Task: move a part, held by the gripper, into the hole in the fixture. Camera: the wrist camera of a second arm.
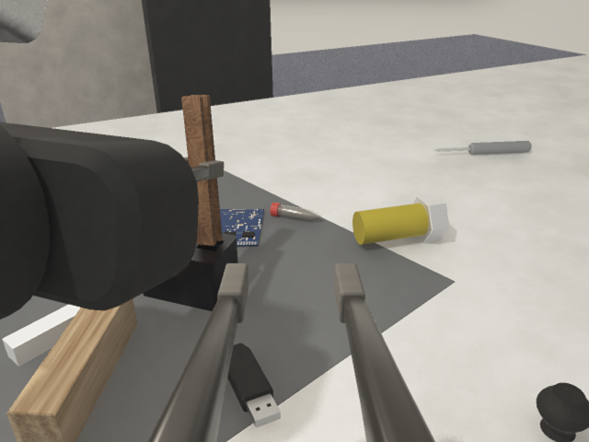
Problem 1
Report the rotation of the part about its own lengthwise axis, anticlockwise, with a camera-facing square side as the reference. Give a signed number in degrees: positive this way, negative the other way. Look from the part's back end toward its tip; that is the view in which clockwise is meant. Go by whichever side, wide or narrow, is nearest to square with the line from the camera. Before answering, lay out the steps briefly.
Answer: Across its tip, its midline runs from [202, 241] to [217, 243]
Square to the camera, that would run from [201, 243] to [218, 241]
So it's rolled about 31° clockwise
Answer: -31

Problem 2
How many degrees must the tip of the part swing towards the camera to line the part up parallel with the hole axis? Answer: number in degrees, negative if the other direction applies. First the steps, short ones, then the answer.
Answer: If it were straight, the part would be seen about 60° from end-on
It's seen about 70° from end-on
Its back end leans 70 - 60 = 10° further from the camera, so its tip points nearer to the camera
Answer: -10

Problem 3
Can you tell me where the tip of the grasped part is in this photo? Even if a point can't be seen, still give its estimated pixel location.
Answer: [210, 242]

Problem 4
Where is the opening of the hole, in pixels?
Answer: [210, 244]

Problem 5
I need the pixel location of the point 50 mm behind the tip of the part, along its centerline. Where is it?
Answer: [201, 158]

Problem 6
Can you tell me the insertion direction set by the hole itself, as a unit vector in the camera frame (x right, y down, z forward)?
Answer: [0.01, 0.88, 0.47]

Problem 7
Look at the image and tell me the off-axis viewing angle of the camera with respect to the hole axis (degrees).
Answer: 60°

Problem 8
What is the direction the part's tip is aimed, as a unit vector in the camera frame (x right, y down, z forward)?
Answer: [0.04, 0.95, 0.30]

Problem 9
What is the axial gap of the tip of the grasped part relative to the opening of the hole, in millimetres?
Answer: 1.3 mm

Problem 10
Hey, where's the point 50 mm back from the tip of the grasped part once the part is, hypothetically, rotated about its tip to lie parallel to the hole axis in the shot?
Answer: [201, 163]

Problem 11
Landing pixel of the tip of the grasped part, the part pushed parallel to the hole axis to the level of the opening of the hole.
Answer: [210, 244]

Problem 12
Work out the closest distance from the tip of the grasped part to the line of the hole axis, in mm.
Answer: 0.2 mm
